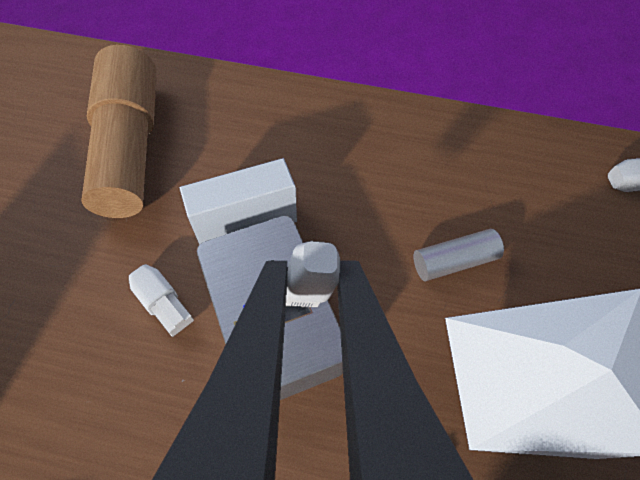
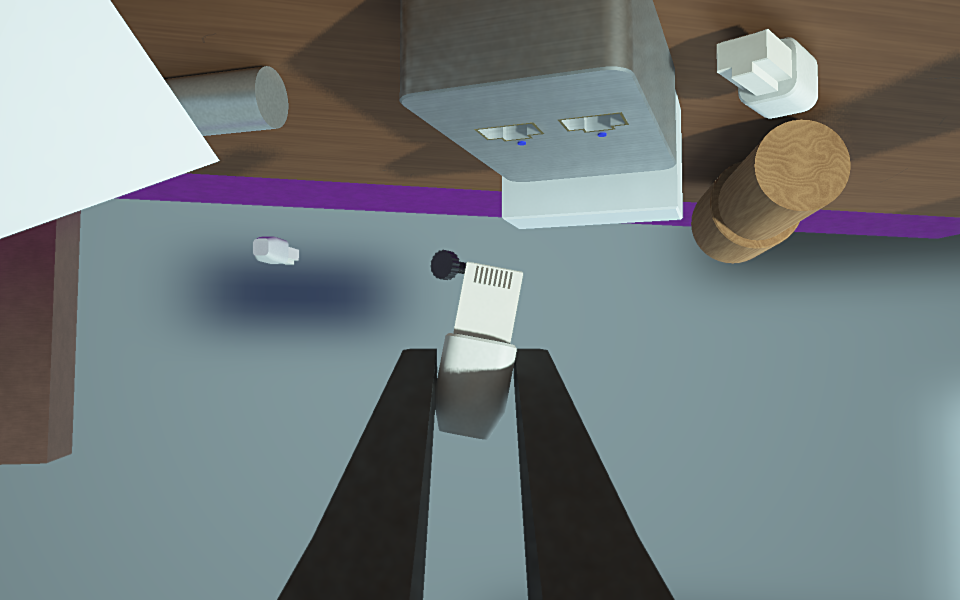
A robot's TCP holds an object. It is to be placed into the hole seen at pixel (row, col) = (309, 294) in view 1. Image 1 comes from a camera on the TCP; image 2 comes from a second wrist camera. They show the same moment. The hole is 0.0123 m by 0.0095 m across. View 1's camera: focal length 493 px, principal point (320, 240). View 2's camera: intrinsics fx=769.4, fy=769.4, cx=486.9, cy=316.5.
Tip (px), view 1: (301, 297)
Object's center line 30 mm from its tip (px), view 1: (317, 263)
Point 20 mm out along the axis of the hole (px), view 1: (292, 291)
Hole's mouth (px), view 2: (509, 131)
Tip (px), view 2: (494, 268)
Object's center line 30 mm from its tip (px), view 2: (467, 412)
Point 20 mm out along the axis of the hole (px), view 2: (509, 222)
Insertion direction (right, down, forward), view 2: [0.00, -1.00, 0.07]
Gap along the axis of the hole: 3.11 cm
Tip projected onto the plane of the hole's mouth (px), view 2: (494, 121)
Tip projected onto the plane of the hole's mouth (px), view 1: (302, 325)

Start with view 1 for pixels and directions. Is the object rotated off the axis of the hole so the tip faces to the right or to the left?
Left

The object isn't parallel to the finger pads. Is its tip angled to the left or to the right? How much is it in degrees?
Left, 10.6°

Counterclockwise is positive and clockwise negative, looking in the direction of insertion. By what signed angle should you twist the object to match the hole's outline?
+21.4°

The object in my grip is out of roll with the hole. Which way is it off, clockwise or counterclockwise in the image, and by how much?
Clockwise, by 21.4°.

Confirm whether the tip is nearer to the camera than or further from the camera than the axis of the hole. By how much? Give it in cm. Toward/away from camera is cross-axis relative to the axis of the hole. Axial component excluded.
Nearer, 0.71 cm

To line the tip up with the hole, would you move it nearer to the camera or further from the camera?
Further

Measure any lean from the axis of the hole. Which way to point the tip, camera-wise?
Toward the camera.

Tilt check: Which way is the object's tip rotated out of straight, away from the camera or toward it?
The tip is rotated 1.9° away from the camera.

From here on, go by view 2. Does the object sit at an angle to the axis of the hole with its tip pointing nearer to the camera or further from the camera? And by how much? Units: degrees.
Further, 1.4°

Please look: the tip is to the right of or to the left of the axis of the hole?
Left
